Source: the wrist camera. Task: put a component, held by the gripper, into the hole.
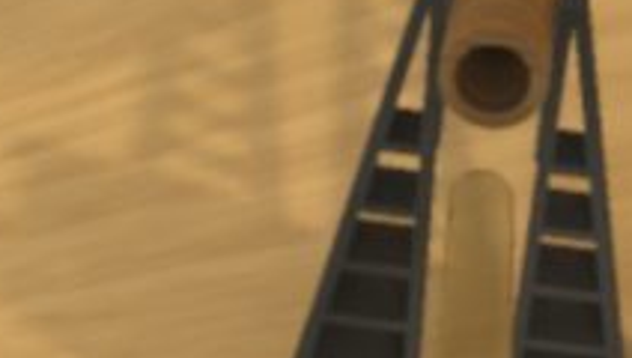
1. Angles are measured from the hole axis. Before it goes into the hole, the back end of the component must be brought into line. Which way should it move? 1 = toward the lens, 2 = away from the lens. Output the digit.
1

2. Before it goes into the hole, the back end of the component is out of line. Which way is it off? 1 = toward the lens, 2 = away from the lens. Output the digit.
2

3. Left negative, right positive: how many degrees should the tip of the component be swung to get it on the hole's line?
3°

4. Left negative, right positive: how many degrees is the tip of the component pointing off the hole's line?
-3°

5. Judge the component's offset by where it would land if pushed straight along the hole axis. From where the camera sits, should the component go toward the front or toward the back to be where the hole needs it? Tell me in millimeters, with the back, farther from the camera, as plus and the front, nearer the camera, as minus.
-10 mm

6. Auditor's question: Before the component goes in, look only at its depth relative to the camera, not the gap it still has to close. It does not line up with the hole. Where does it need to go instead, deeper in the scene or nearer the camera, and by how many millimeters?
Nearer the camera, 10 mm
